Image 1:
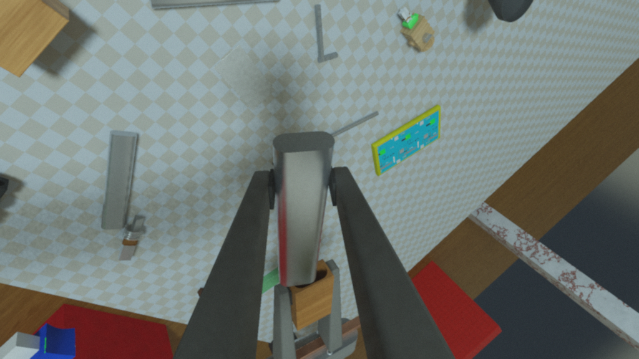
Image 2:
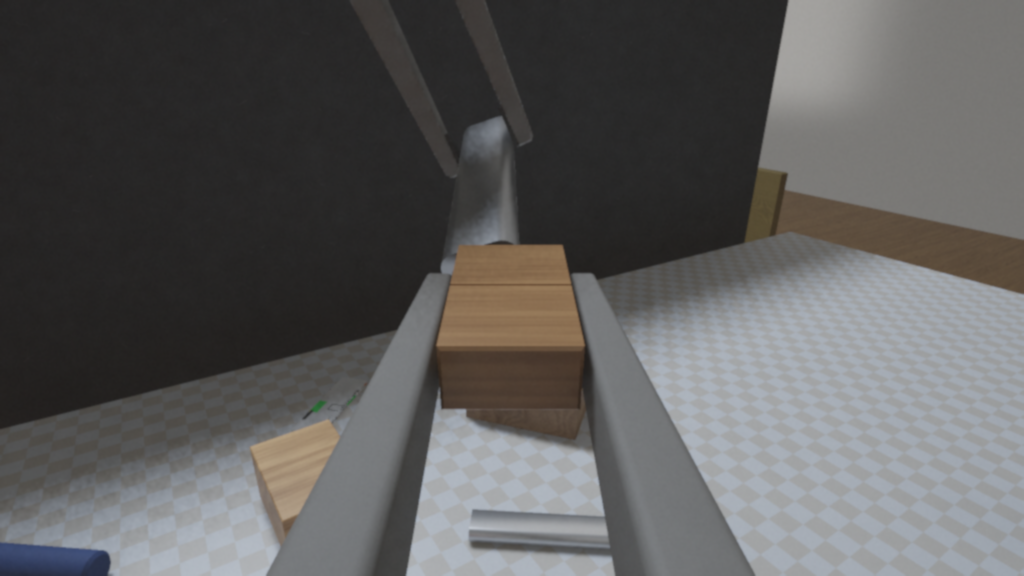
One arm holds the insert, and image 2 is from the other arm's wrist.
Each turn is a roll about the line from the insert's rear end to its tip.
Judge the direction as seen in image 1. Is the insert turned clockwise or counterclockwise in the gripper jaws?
counterclockwise
